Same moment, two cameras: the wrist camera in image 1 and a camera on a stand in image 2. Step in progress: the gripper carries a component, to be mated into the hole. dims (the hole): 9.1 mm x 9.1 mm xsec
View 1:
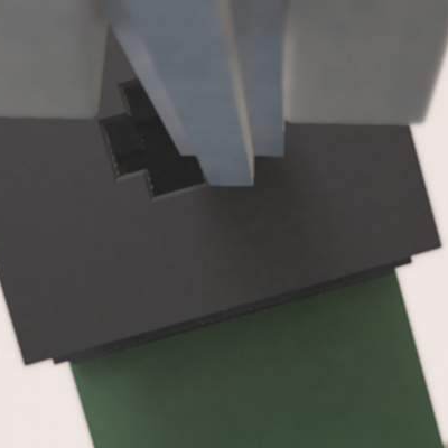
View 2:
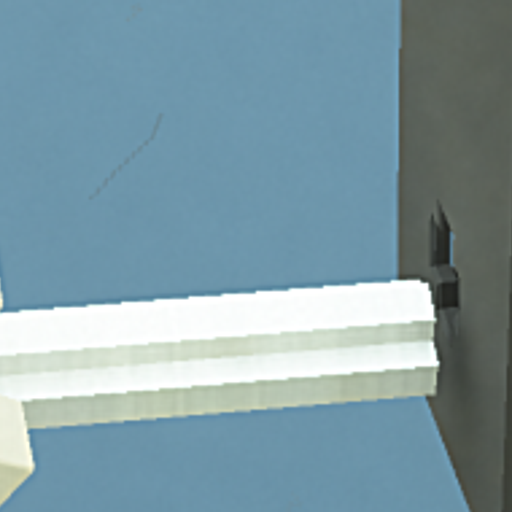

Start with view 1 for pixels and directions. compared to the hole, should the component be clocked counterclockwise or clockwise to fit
counterclockwise

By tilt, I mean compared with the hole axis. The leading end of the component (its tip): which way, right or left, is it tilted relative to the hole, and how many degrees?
Right, 2.7°

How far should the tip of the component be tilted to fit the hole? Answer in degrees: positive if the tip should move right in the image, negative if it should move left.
-2.7°

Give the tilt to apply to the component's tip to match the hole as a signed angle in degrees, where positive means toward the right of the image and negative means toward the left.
-2.7°

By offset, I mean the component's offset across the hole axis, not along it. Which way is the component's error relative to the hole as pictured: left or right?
Right
